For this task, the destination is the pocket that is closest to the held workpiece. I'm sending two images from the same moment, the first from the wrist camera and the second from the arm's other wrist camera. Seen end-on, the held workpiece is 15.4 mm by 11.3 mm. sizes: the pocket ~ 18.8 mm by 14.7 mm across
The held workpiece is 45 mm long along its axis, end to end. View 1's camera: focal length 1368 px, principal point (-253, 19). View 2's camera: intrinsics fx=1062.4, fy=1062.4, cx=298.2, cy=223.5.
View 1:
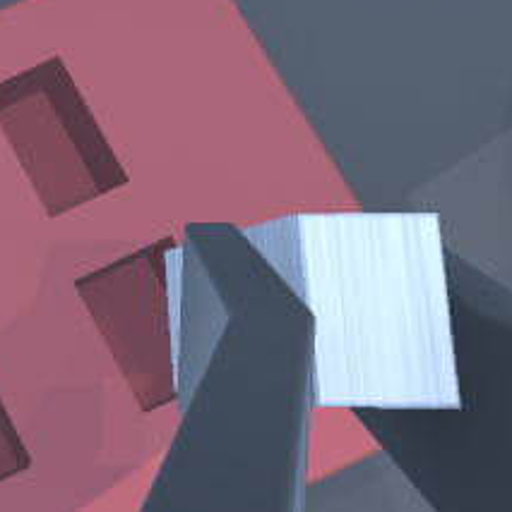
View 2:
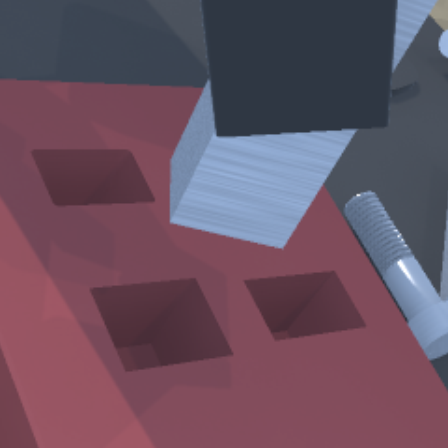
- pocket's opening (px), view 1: (157, 322)
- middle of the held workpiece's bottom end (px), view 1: (219, 320)
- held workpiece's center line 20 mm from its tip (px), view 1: (277, 316)
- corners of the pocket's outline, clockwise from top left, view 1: (73, 281), (171, 234), (245, 365), (143, 414)
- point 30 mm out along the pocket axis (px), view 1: (211, 293)
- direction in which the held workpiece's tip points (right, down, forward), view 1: [0.05, 0.24, 0.97]
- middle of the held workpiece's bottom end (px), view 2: (225, 205)
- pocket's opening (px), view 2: (162, 322)
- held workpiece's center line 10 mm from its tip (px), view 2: (253, 153)
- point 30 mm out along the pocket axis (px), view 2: (252, 189)
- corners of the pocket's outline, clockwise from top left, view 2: (89, 288), (195, 277), (233, 355), (125, 372)
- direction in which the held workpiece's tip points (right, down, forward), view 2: [-0.40, 0.63, 0.66]
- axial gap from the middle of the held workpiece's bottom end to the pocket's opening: 27.1 mm
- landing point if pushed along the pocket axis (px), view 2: (146, 325)
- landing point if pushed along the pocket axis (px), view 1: (169, 342)

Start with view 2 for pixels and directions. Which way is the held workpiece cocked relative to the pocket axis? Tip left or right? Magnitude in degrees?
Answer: 4 deg right

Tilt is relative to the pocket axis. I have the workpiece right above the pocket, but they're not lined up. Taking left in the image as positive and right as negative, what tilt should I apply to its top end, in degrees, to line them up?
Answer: -4°

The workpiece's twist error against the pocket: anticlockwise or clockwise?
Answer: The twist error is clockwise.

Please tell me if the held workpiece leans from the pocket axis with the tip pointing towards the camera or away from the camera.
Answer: away

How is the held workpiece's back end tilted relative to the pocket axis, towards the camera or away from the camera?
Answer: towards

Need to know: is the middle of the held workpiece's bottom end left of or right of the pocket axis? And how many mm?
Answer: 1.8 mm left

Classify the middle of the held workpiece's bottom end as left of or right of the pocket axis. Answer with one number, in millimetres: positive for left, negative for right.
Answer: 1.8

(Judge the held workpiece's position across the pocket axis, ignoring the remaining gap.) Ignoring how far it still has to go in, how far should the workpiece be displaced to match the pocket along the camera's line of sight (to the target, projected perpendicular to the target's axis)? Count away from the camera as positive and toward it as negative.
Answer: +2.3 mm

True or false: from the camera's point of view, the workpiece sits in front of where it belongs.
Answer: True

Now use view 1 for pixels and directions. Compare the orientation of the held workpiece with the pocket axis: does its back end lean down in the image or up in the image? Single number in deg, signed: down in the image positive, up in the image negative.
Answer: 5

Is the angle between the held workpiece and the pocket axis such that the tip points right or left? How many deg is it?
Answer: 2 deg left

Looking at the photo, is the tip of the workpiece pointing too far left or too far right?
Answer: It's pointing too far left.

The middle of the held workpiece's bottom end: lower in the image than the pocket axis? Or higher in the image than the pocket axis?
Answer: lower

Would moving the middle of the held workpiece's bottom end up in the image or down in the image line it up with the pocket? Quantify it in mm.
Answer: 2.6 mm up
